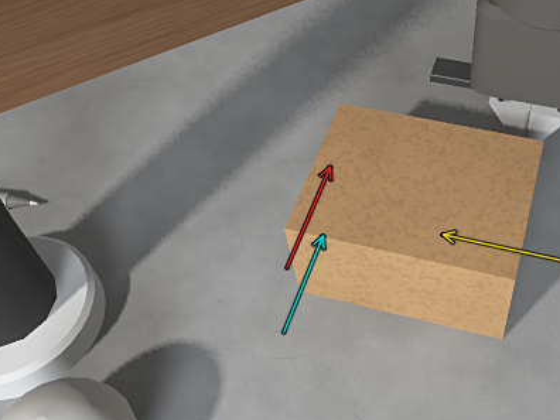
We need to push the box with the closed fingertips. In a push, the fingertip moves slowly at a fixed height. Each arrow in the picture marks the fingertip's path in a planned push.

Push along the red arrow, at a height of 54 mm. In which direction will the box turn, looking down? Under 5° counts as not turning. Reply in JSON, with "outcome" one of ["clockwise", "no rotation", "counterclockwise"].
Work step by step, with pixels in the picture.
The push goes from (286, 268) to (330, 167).
In the picture, it goes mostly up.
The center of mass is at (419, 217). Projected to the push's height, it's at (419, 192).
The push's line passes left of the center of mass.
Pushing up, left of the center of mass, turns it clockwise.
Answer: {"outcome": "clockwise"}
